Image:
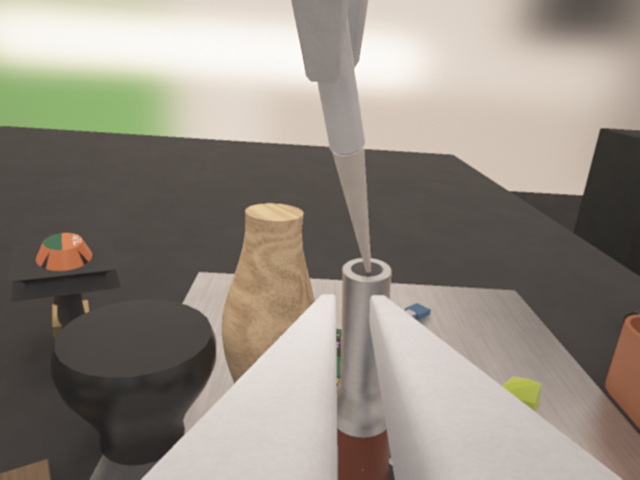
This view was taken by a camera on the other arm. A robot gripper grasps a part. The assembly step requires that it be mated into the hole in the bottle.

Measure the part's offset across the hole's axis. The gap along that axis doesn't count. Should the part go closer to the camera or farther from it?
Farther
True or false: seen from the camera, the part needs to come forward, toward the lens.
False
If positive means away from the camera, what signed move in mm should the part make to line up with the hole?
+2 mm
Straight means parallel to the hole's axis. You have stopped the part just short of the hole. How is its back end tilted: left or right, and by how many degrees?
Left, 9°
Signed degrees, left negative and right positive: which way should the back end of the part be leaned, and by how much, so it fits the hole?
+9°
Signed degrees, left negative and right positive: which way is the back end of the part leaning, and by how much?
-9°
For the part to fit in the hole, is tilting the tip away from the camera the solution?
No
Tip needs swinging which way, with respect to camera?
Toward the camera.
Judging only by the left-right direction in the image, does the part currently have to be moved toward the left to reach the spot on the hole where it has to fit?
Yes
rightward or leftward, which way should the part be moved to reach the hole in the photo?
leftward
